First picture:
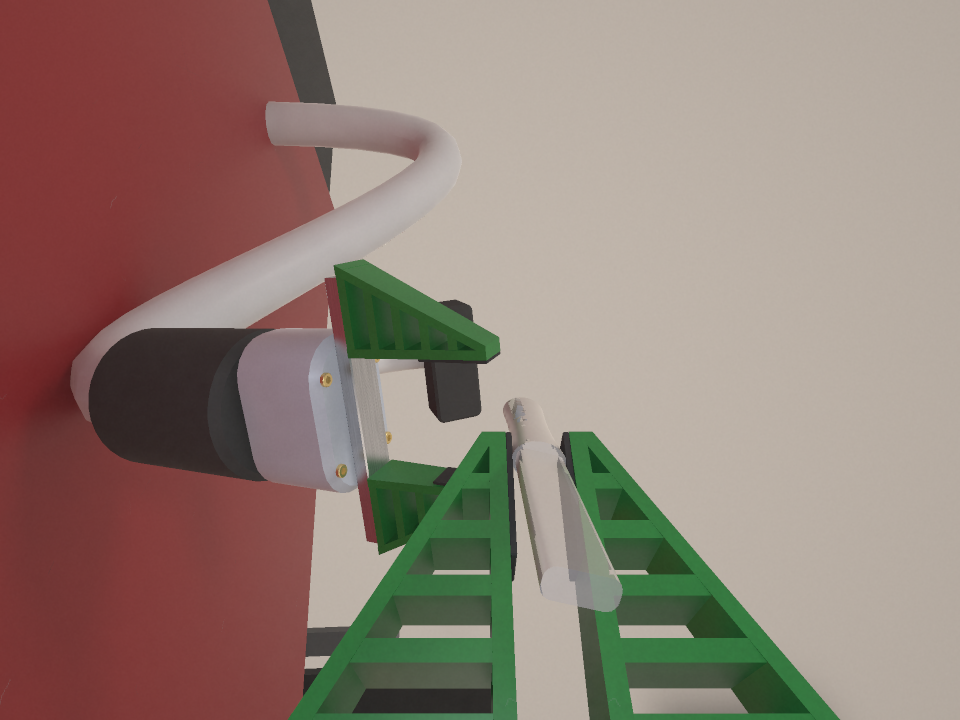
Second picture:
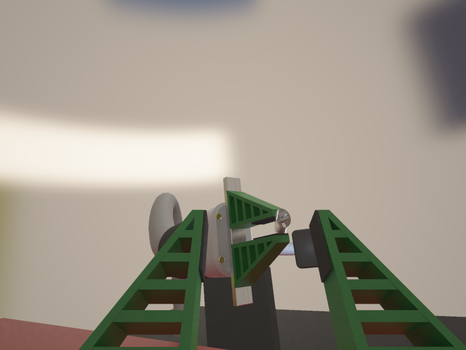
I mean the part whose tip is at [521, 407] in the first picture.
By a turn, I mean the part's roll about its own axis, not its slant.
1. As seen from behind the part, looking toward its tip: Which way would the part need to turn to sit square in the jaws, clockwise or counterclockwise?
Counterclockwise
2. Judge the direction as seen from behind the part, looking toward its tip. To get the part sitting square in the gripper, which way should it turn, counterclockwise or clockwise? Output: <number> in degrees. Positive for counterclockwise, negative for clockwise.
13
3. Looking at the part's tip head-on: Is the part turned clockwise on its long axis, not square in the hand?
No
